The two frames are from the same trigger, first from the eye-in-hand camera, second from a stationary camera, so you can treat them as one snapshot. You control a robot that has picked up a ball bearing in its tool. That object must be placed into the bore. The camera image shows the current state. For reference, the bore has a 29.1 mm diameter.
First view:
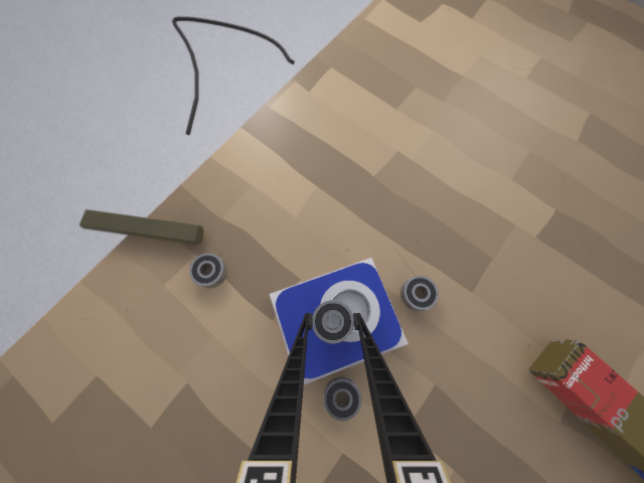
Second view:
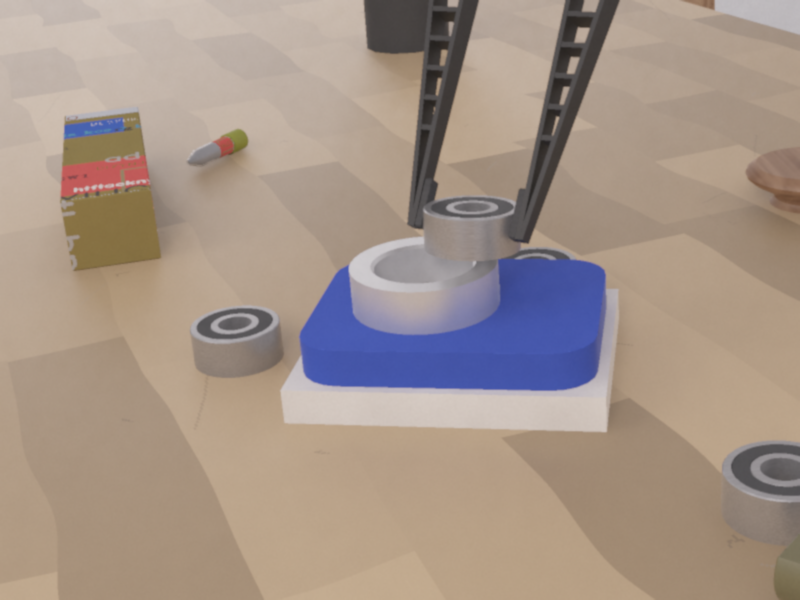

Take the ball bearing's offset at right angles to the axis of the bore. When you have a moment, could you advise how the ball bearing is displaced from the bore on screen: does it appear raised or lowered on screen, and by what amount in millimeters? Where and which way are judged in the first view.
Lowered, 7.4 mm
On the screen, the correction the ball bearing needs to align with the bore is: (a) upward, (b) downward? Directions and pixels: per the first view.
(a) upward
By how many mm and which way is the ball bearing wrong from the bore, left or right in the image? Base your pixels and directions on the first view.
12.5 mm left
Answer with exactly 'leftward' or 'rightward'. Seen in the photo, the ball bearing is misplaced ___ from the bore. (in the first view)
leftward
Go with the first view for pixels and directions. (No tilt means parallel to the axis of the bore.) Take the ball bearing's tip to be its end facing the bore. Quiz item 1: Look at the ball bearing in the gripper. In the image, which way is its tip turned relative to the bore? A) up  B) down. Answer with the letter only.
A
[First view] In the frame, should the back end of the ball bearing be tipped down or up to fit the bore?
up
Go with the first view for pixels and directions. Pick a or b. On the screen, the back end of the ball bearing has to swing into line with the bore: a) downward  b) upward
b
